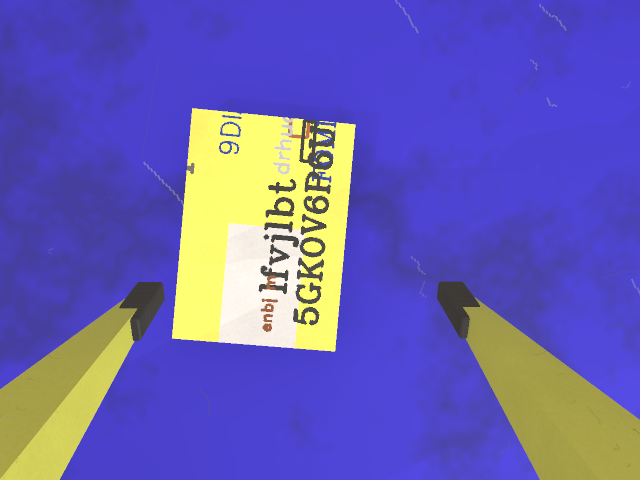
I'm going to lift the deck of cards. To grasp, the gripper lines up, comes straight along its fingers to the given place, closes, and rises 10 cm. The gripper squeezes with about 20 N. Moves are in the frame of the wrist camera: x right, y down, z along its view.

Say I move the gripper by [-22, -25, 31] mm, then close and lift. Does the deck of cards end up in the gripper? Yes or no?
Yes

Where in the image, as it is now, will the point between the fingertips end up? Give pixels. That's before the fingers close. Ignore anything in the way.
[251, 219]

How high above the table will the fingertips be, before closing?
8 mm

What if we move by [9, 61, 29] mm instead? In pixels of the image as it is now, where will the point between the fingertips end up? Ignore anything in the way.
[328, 434]

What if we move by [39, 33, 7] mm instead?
[413, 382]

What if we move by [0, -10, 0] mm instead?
[302, 260]

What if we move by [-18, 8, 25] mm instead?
[259, 304]

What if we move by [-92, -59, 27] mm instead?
[73, 133]

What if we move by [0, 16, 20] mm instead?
[304, 327]
